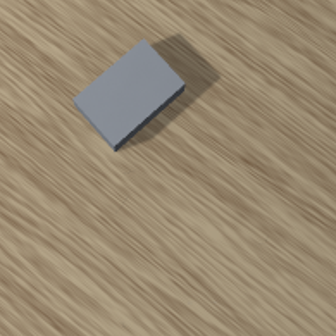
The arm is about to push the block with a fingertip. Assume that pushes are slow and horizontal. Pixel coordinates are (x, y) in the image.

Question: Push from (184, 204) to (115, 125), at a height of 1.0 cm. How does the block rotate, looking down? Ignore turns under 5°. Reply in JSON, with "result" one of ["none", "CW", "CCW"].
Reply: {"result": "CW"}
